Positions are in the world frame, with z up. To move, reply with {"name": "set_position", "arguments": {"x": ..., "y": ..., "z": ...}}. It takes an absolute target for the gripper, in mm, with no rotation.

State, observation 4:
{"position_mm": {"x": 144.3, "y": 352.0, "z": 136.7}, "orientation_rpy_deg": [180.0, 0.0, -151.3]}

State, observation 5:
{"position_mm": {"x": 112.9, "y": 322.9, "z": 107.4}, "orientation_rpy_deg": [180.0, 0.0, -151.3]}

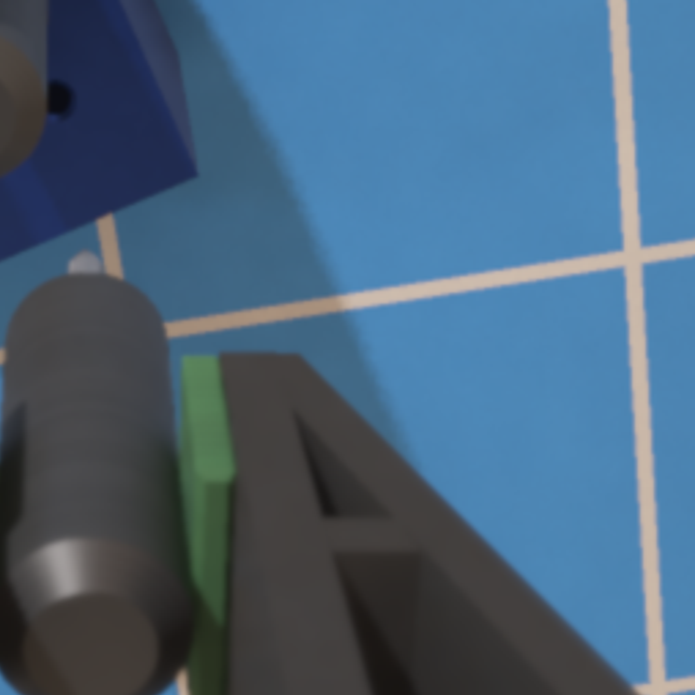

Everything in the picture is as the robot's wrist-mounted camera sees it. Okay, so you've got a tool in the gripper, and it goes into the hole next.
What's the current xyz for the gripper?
{"x": 112.9, "y": 322.9, "z": 107.4}

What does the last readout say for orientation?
[180.0, 0.0, -151.3]

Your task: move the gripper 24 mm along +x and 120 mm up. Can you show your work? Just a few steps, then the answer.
Now at {"x": 112.9, "y": 322.9, "z": 107.4}
Move by {"x": 24.0, "y": 0.0, "z": 120.0}
x: 112.9 + 24.0 = 136.9
y: 322.9 + 0.0 = 322.9
z: 107.4 + 120.0 = 227.4
Final answer: {"name": "set_position", "arguments": {"x": 136.9, "y": 322.9, "z": 227.4}}
